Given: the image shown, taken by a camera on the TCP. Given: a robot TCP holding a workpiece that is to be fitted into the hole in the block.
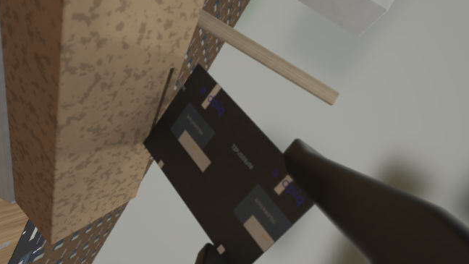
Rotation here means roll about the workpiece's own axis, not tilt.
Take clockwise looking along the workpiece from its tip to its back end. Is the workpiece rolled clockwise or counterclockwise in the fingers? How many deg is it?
0 degrees
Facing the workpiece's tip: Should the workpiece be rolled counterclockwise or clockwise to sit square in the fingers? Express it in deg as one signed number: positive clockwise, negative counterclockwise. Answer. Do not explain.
0
